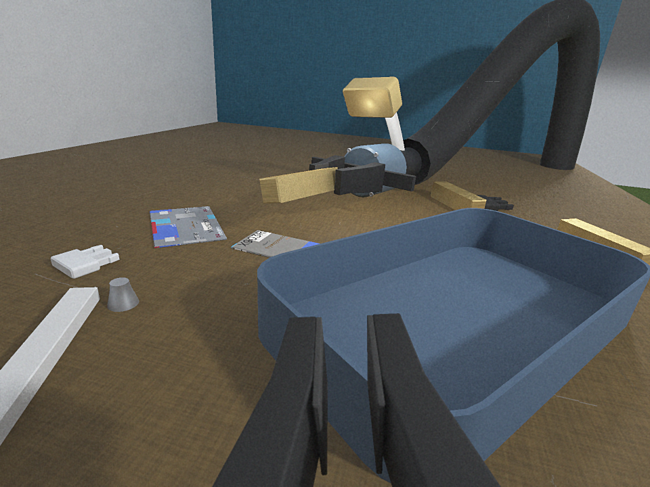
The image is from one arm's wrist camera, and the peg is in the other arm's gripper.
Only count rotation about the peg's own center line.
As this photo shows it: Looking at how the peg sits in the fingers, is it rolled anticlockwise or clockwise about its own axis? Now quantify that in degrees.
anticlockwise, 15°

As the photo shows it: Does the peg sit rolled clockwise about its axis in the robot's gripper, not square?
no

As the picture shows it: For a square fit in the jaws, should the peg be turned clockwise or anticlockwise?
clockwise

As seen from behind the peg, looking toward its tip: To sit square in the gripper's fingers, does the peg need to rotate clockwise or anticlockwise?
anticlockwise
